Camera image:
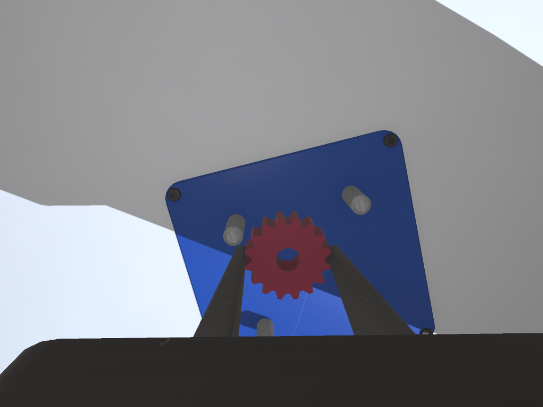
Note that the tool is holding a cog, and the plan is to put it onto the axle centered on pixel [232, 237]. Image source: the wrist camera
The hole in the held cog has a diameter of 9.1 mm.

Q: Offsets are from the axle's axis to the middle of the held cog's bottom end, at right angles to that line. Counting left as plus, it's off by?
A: -22.4 mm
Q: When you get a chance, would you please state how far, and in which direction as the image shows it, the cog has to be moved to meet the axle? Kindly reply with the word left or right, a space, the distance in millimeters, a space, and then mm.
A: left 22.4 mm
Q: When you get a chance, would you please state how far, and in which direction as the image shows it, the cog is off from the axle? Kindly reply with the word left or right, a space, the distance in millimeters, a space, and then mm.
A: right 22.4 mm
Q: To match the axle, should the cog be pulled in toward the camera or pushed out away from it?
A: Pushed out
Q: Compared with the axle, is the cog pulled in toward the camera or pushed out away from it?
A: Pulled in
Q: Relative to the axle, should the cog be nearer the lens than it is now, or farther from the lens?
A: Farther
